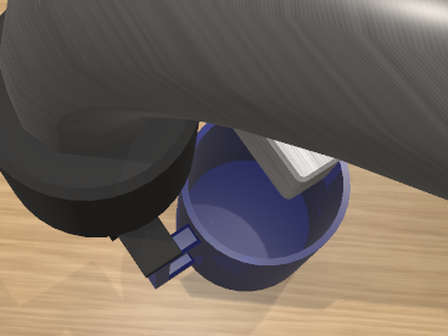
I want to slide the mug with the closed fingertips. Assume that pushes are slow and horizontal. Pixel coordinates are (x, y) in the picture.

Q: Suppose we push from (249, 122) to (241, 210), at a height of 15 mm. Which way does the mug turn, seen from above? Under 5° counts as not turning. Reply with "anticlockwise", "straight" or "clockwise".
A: straight
